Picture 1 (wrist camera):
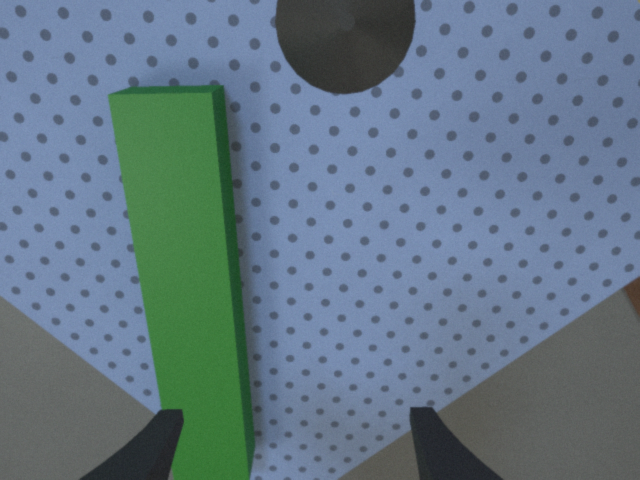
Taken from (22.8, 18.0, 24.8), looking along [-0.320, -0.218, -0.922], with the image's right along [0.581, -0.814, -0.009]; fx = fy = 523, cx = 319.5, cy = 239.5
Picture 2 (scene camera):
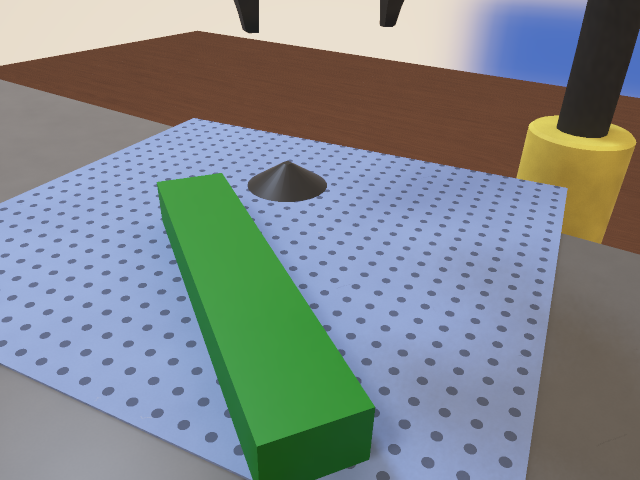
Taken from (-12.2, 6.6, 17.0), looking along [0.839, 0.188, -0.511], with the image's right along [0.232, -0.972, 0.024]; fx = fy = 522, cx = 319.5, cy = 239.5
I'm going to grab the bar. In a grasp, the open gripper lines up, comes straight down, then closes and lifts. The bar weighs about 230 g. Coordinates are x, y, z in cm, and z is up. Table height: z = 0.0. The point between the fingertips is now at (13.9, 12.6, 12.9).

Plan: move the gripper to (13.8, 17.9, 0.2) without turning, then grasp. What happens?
A finger hits the bar on the way in.
